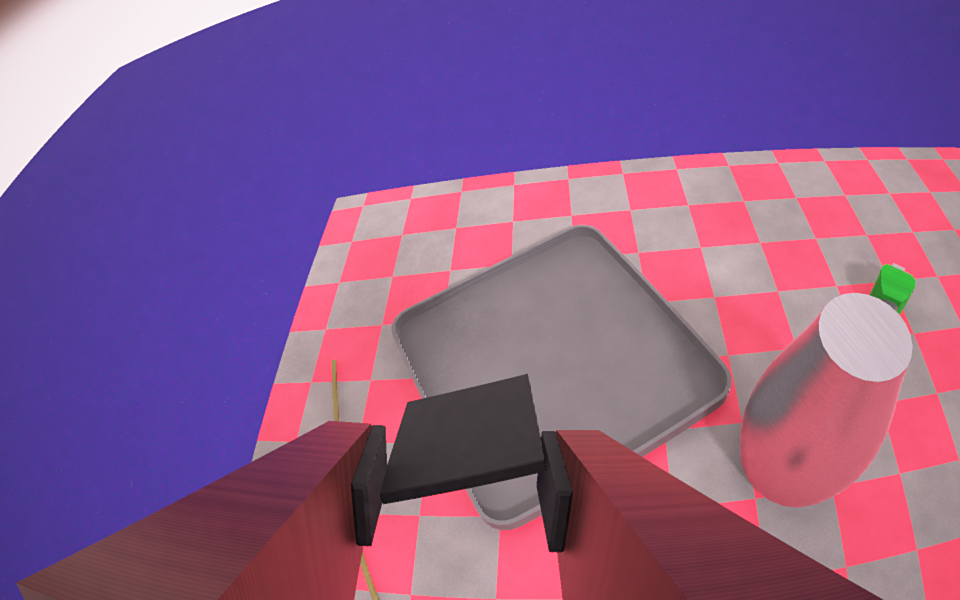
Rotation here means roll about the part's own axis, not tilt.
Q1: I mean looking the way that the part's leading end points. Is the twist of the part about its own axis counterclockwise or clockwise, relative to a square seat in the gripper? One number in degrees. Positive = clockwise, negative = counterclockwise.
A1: -17
